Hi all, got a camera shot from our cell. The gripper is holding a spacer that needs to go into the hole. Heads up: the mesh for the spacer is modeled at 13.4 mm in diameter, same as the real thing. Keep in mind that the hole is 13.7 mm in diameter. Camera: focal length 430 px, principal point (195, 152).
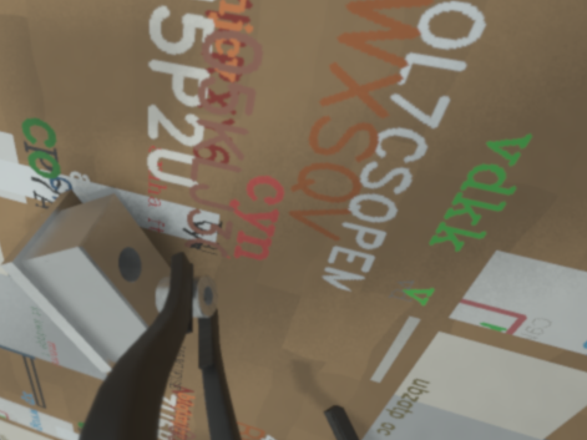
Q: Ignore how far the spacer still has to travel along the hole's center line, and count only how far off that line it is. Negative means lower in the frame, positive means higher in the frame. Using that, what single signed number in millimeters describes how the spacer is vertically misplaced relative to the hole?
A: -13.8 mm

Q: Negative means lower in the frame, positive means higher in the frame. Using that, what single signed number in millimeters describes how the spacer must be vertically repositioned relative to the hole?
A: +13.8 mm

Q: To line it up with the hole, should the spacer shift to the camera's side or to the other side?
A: the other side

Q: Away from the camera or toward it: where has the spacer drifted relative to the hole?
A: Toward it

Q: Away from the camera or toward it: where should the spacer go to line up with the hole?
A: Away from it

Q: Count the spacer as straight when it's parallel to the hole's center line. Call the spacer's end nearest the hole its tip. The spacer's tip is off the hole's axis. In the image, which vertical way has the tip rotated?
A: Up

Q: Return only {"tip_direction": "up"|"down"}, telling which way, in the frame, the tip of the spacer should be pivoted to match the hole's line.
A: {"tip_direction": "down"}
